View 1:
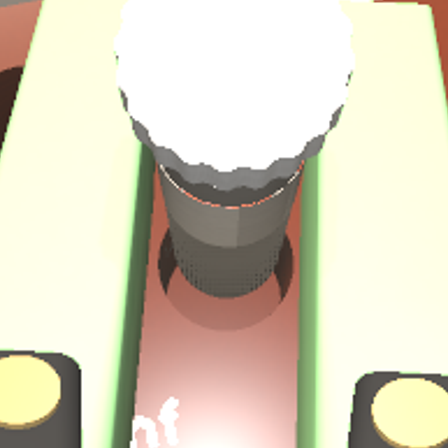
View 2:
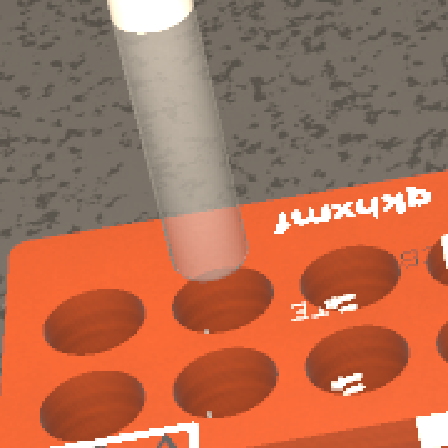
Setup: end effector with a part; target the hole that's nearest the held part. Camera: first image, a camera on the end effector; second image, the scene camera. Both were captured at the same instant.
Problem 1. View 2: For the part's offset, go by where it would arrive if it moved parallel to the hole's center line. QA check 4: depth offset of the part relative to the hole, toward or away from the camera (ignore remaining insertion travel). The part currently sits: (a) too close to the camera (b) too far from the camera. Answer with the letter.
a
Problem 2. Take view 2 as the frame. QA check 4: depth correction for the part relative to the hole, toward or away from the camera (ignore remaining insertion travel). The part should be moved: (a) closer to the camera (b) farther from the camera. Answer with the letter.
b
